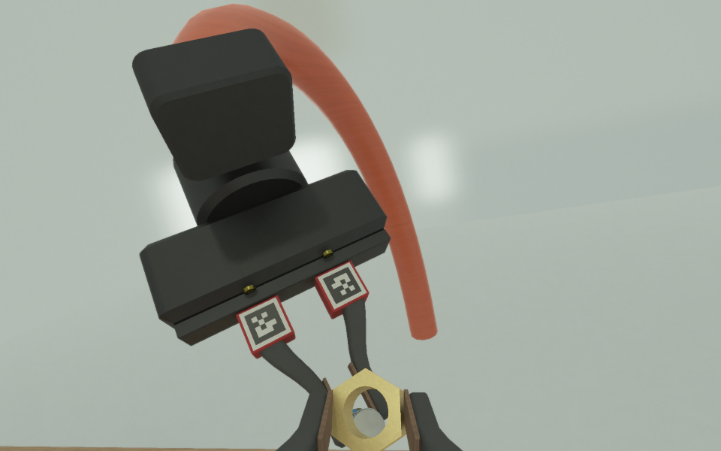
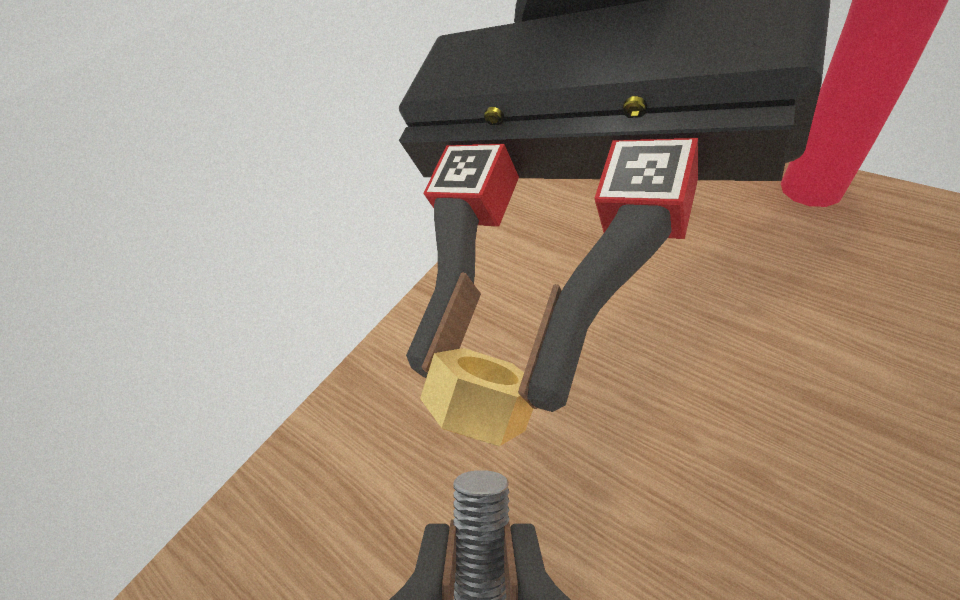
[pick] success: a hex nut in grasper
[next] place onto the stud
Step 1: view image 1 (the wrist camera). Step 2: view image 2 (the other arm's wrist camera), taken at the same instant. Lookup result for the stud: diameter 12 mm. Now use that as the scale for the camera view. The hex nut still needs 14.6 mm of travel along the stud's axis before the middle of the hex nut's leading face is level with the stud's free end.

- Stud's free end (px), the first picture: (368, 428)
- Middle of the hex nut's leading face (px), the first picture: (373, 412)
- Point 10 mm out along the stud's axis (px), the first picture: (372, 427)
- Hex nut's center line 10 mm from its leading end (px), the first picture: (365, 411)
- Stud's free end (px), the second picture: (481, 480)
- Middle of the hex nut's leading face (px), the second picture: (472, 416)
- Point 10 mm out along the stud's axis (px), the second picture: (481, 433)
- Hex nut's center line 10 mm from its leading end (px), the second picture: (487, 370)
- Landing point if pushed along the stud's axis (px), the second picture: (472, 487)
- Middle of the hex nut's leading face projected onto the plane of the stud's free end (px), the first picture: (367, 414)

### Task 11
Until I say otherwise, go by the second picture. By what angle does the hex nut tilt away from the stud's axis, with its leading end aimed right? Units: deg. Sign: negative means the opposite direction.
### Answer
-18

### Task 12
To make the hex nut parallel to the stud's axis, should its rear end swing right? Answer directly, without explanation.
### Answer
No

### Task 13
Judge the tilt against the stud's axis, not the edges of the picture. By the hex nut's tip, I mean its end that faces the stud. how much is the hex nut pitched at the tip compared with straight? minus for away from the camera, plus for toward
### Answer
-9°

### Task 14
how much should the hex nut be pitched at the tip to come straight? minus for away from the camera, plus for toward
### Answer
+9°

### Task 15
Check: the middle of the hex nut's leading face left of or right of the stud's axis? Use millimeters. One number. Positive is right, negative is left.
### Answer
-1.8

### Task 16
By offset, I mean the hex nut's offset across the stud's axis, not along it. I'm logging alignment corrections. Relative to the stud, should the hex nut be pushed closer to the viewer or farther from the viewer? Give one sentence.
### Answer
It should be pushed farther from the viewer.

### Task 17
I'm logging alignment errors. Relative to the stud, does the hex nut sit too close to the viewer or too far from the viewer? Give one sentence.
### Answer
It sits too close to the viewer.

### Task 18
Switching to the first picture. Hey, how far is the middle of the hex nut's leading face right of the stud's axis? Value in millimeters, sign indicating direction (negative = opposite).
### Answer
-0.2
